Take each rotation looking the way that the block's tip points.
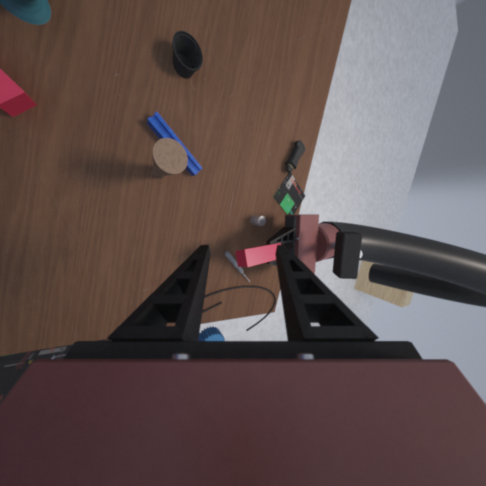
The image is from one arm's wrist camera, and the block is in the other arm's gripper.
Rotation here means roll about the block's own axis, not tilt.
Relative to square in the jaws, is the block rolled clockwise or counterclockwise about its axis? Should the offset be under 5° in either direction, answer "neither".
clockwise
